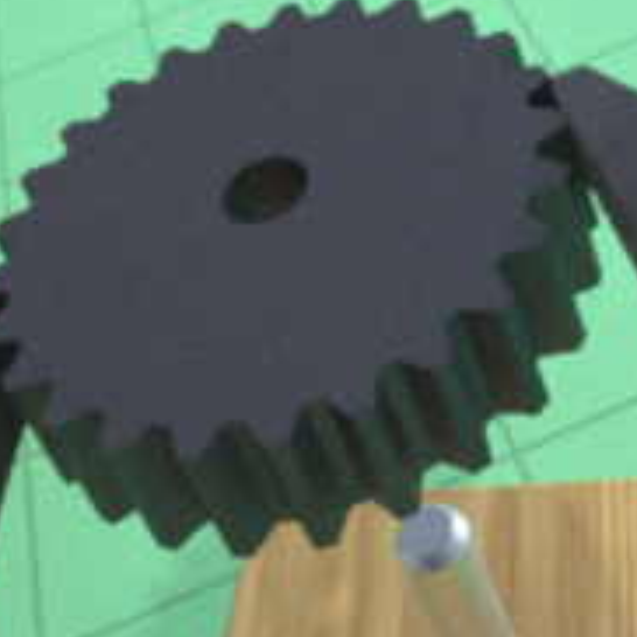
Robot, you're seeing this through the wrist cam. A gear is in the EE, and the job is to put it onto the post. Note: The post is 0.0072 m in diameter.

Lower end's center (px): [307, 284]
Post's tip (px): [427, 530]
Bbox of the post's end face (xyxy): [401, 506, 453, 555]
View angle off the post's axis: 38°
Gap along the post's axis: 32.4 mm
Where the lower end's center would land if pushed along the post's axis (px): [414, 518]

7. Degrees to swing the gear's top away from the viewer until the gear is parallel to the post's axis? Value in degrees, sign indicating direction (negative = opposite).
0

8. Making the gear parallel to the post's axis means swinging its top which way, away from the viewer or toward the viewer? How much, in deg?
0°

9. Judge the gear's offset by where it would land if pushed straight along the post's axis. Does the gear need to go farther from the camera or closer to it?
Closer to the camera, by 1.9 mm.

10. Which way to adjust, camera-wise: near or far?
Near.
